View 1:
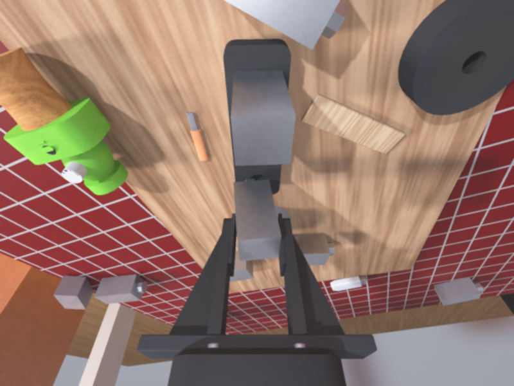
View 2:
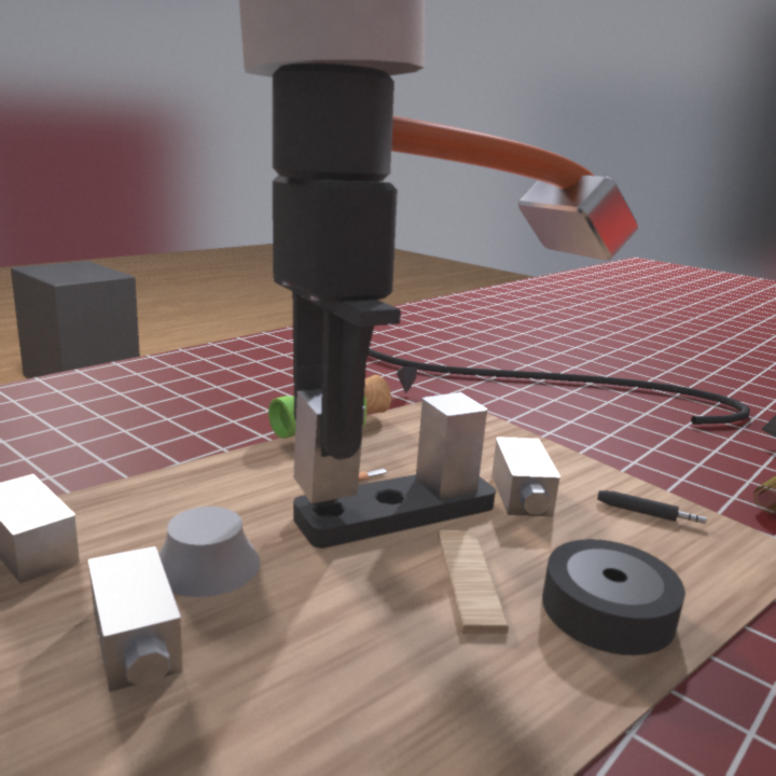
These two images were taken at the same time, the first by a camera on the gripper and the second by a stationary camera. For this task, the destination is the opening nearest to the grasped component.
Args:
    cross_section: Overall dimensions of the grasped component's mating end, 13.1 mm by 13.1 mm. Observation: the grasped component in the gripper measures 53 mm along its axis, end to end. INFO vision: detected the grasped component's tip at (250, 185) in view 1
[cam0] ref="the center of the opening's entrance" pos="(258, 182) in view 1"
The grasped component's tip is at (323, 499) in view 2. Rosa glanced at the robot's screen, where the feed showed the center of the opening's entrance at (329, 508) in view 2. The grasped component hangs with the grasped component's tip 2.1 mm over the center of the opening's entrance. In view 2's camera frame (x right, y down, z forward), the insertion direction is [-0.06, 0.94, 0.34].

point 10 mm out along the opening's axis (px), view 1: (258, 192)
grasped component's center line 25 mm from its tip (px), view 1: (254, 211)
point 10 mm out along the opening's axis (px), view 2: (329, 490)
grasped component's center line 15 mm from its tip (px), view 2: (325, 472)
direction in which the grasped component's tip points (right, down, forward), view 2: [-0.10, 0.91, 0.40]
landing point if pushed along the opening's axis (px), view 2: (323, 503)
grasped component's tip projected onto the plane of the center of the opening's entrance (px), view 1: (250, 183)
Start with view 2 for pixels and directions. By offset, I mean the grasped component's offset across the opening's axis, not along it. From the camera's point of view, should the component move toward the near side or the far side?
Toward the near side.
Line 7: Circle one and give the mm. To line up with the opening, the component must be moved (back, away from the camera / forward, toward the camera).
Forward, toward the camera, 5 mm
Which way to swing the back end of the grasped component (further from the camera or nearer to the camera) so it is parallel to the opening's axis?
further
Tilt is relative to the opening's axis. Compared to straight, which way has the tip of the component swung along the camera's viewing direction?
Away from the camera
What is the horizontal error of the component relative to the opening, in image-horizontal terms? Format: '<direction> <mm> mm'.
left 3 mm
